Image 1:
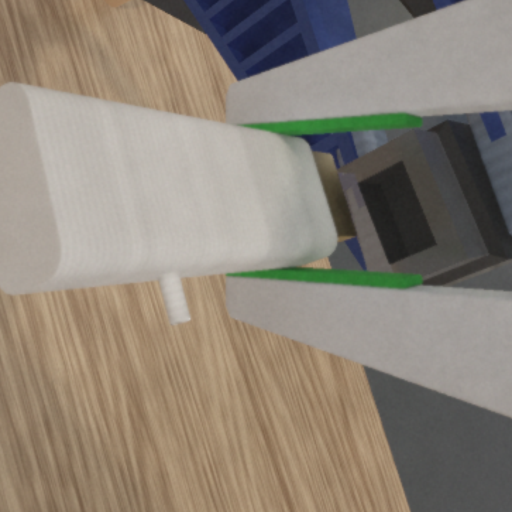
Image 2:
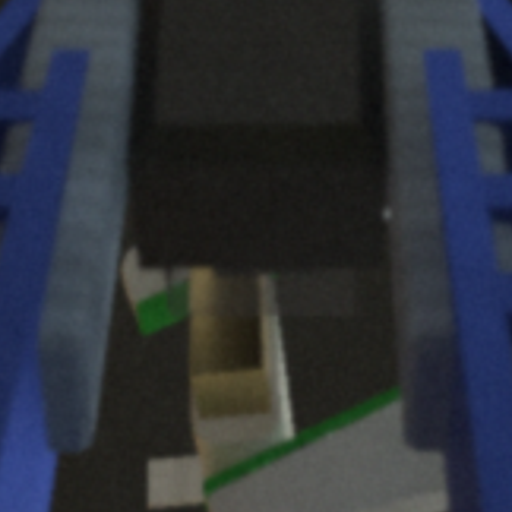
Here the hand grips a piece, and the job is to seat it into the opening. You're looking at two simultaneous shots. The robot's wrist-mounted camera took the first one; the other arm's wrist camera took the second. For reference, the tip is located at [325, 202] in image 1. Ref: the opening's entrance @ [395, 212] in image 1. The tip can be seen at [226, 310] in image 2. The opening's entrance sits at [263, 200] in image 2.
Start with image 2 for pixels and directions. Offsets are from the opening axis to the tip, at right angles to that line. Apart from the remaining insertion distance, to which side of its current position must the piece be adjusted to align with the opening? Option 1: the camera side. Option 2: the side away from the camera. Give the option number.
2
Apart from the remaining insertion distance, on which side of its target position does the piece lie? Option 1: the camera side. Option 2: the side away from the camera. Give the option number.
1
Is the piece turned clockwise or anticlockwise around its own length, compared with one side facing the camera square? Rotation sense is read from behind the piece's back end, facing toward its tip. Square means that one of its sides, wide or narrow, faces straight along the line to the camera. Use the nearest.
Anticlockwise
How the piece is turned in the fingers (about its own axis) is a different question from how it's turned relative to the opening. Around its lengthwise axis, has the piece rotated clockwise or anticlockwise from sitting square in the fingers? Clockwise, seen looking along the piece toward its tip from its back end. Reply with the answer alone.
Anticlockwise
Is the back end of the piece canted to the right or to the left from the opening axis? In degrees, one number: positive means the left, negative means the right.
-3
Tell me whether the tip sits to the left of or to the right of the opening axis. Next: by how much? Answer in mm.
3 mm left
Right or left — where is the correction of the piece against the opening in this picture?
Right
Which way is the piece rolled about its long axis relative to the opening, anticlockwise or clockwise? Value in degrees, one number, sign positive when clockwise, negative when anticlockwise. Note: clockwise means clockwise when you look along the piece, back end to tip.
4
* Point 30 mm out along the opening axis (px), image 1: [266, 218]
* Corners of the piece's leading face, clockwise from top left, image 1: [295, 173], [332, 156], [357, 234], [318, 248]
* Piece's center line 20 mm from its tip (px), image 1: [233, 198]
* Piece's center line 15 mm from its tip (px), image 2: [241, 394]
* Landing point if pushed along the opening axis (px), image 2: [222, 236]
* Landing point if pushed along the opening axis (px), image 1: [368, 202]
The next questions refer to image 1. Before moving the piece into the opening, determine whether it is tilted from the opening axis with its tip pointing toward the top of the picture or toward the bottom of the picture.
Down
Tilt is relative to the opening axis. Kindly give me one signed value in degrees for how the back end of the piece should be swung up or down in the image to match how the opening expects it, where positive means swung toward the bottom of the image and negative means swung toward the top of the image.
+2°
